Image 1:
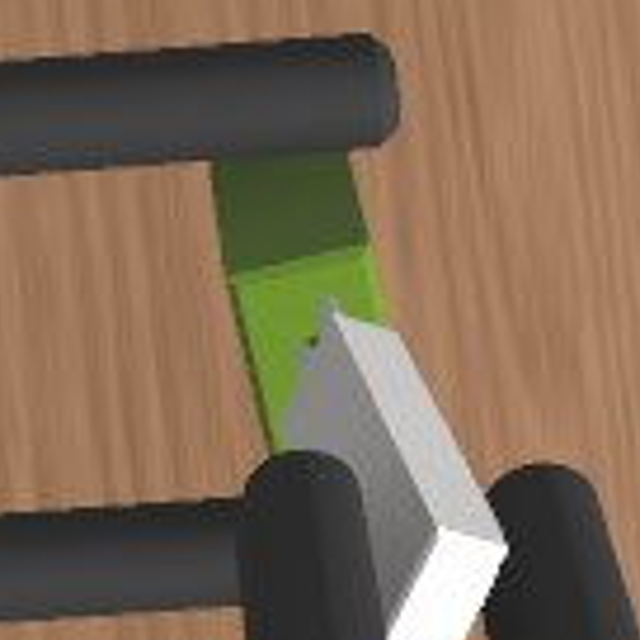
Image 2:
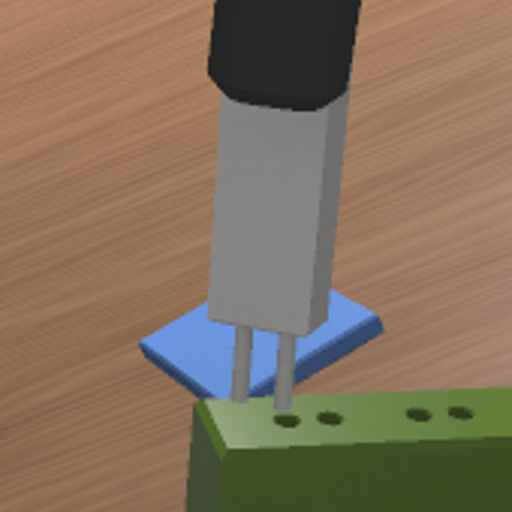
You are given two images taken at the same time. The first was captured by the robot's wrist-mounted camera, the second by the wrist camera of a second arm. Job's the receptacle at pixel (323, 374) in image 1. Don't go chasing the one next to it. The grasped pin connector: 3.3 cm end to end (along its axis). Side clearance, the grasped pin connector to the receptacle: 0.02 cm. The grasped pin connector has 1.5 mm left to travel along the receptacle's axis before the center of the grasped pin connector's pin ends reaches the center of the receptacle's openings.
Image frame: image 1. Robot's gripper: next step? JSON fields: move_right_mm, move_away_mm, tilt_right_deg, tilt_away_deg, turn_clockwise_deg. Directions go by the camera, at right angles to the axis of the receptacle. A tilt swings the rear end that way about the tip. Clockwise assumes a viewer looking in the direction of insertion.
{"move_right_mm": 0.0, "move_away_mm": 4.0, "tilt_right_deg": -7, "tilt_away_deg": 0, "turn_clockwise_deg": -36}
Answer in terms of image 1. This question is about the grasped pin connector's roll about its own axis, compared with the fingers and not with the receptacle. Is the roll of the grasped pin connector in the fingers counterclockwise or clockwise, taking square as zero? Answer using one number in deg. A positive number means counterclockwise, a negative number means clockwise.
-18
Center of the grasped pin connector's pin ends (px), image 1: [314, 330]
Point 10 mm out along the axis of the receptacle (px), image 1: [338, 450]
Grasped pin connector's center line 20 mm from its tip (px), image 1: [386, 483]
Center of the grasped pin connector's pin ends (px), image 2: [260, 404]
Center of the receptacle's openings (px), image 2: [308, 419]
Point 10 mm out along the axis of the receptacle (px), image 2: [323, 300]
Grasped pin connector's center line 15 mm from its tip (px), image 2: [276, 209]
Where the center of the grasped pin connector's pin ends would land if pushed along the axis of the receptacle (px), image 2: [258, 421]
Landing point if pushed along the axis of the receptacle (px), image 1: [312, 320]
